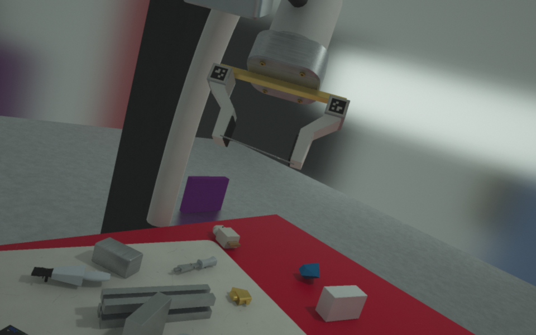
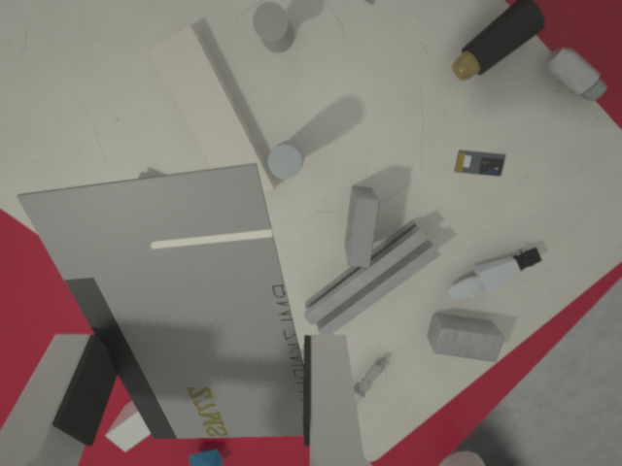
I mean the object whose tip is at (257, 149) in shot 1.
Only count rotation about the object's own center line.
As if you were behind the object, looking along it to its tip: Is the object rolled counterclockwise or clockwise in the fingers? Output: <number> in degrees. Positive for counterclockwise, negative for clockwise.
4.5
